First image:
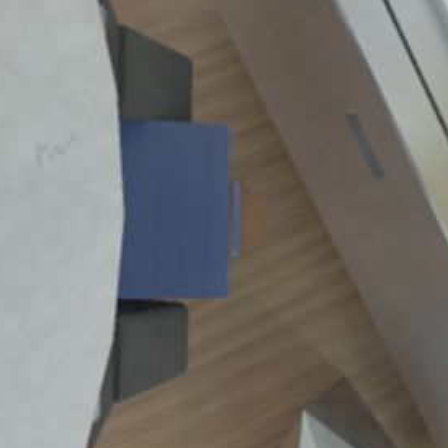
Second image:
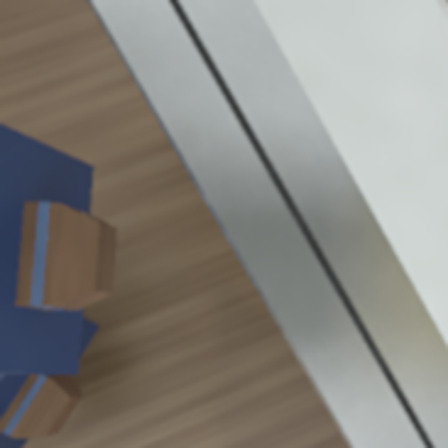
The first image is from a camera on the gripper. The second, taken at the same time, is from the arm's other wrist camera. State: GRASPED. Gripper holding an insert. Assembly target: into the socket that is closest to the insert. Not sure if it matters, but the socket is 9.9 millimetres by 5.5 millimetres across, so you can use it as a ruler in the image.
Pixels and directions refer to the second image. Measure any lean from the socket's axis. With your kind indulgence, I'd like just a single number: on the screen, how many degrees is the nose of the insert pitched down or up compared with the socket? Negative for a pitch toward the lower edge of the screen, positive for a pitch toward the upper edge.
-28°
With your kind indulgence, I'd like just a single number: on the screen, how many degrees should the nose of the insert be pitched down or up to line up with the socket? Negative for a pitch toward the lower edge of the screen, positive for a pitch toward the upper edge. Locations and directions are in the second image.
+28°
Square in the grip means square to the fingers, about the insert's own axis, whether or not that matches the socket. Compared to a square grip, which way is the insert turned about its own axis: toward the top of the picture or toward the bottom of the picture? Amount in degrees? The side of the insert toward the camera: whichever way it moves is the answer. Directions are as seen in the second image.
up, 8 degrees
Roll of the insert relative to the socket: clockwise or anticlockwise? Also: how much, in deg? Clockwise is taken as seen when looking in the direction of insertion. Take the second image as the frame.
anticlockwise, 8 degrees
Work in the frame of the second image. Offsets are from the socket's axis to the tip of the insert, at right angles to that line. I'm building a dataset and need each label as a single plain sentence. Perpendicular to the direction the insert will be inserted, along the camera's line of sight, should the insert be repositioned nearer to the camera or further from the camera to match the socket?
It should be repositioned nearer to the camera.
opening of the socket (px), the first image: [364, 146]
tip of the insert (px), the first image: [264, 220]
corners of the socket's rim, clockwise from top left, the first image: [344, 116], [353, 110], [386, 177], [374, 179]
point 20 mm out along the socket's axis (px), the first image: [235, 212]
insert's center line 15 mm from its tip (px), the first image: [156, 218]
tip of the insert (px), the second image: [106, 258]
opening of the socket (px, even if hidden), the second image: [230, 146]
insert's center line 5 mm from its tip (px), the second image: [45, 257]
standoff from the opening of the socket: 16.6 mm
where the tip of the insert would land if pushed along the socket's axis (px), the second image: [271, 182]
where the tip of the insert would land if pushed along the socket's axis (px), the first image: [362, 169]
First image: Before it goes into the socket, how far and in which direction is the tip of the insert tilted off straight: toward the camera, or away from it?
3° away from the camera
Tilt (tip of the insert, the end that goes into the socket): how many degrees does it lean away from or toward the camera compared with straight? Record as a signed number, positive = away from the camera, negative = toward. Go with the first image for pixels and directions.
3°
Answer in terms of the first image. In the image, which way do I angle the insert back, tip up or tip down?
Tip up
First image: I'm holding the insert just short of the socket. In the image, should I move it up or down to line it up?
up
